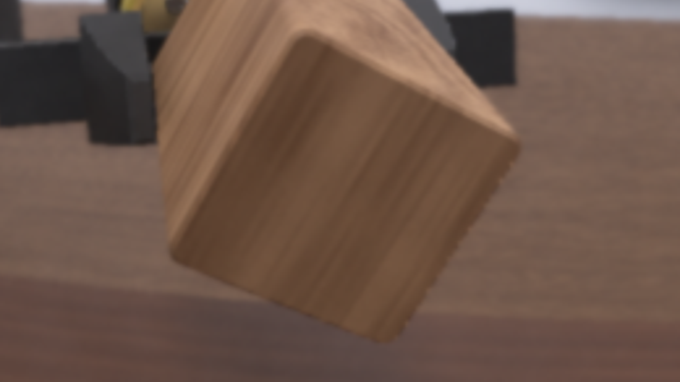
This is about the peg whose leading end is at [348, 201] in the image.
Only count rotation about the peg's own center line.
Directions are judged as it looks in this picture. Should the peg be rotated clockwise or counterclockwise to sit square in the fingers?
Counterclockwise
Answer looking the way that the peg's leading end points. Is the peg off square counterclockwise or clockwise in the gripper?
Counterclockwise
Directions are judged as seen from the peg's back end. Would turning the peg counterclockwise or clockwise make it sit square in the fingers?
Clockwise
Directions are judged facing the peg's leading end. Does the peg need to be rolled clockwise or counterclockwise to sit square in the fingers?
Counterclockwise
